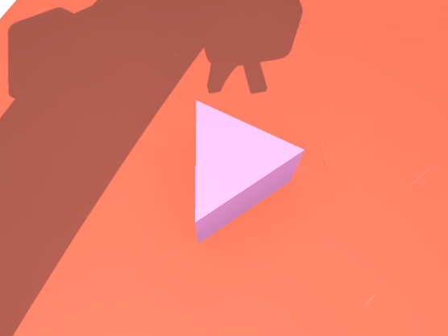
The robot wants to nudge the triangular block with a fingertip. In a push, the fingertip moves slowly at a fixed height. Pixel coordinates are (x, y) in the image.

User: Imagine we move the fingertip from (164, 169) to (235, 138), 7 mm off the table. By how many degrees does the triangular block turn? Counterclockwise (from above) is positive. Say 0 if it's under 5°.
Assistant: -44
